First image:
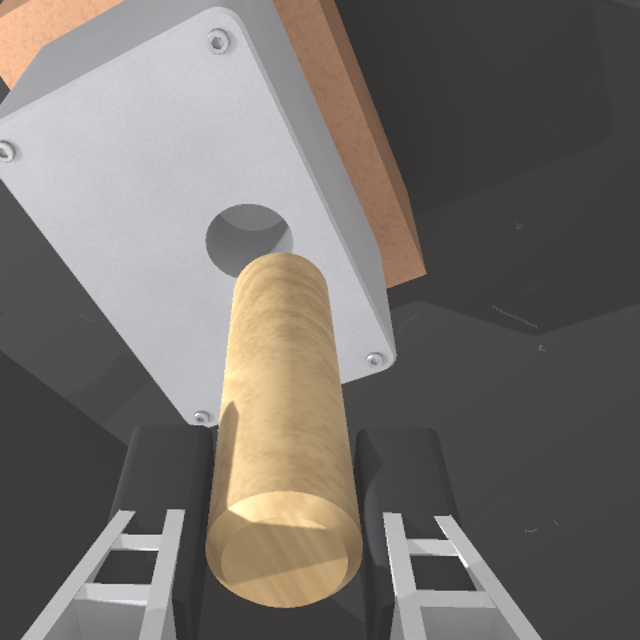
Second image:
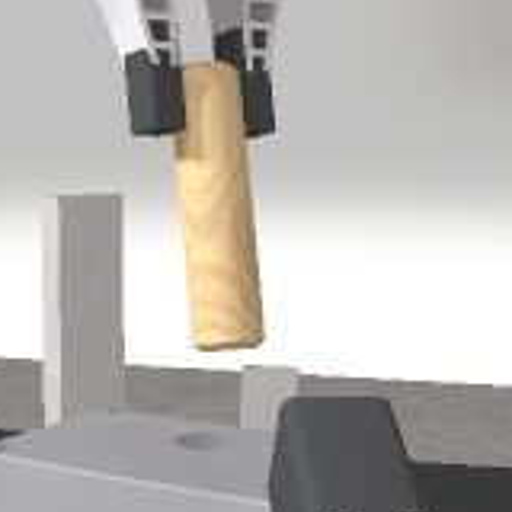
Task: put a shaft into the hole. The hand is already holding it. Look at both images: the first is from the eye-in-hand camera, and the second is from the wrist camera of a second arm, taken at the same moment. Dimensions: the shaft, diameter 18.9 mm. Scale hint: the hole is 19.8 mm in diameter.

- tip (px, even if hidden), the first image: (280, 292)
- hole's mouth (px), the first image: (249, 243)
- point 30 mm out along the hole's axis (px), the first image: (243, 324)
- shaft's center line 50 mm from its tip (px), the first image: (282, 440)
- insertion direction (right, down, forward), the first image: [0.04, -0.68, 0.73]
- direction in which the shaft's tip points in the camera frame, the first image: [0.02, -0.54, 0.84]
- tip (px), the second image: (229, 350)
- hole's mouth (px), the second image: (211, 441)
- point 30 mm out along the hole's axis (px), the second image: (212, 325)
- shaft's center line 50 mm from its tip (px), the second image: (211, 159)
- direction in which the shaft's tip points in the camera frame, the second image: [0.08, 1.00, -0.01]
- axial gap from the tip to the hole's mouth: 22.7 mm
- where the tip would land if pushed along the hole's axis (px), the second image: (228, 435)
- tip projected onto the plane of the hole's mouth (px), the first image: (281, 233)
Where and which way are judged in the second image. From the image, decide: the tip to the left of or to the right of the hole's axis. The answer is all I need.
right
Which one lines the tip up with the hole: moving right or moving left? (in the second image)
left
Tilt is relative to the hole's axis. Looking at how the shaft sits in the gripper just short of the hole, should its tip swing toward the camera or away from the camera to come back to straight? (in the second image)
Its tip should swing 9° away from the camera.
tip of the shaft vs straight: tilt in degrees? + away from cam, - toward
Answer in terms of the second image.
-9°
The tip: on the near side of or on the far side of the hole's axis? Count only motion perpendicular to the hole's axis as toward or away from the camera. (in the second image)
far side
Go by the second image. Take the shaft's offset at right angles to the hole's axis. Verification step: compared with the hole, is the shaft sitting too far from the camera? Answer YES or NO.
YES
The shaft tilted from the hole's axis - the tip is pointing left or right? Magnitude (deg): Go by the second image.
right, 5 degrees
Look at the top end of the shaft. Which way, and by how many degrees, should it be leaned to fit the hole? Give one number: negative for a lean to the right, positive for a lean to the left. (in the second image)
-5°
